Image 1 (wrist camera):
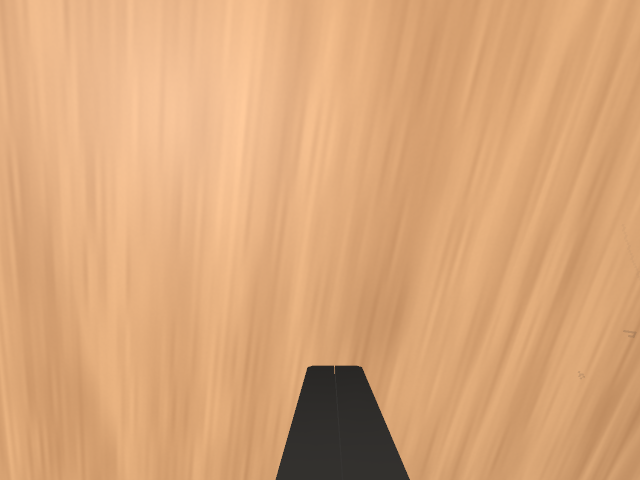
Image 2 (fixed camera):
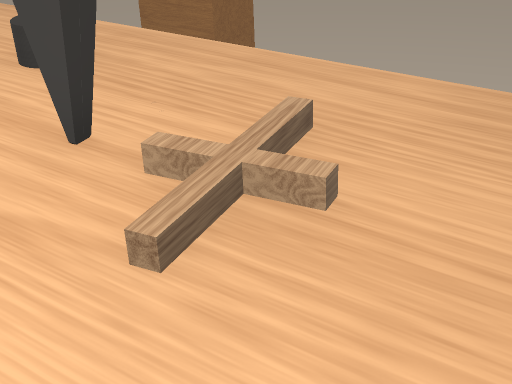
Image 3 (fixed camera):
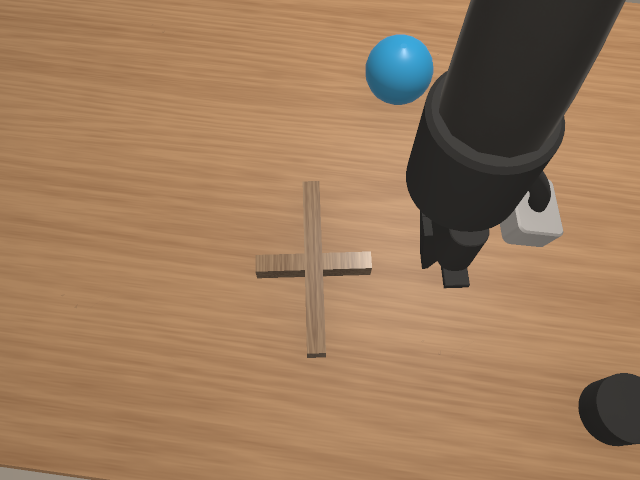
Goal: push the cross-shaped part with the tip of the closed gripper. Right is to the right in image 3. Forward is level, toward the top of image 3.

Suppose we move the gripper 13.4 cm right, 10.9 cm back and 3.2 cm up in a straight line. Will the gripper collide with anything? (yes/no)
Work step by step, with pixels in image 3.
Path of the gripper's tip: (423, 262) to (617, 380)
Height above the table: 0.7 cm to 3.9 cm
Nothing is in the way.
Answer: no
